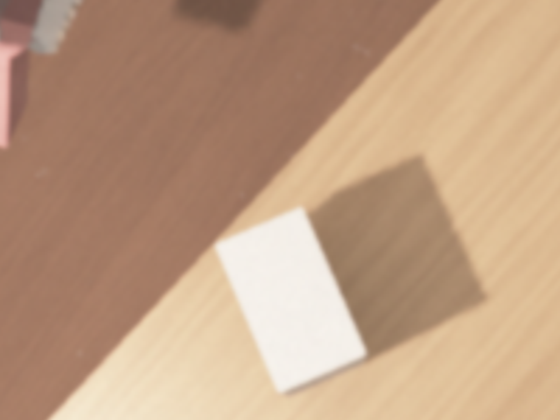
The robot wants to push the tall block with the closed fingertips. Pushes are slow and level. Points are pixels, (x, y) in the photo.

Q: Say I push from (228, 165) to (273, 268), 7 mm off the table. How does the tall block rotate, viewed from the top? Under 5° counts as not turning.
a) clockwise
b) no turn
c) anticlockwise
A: b
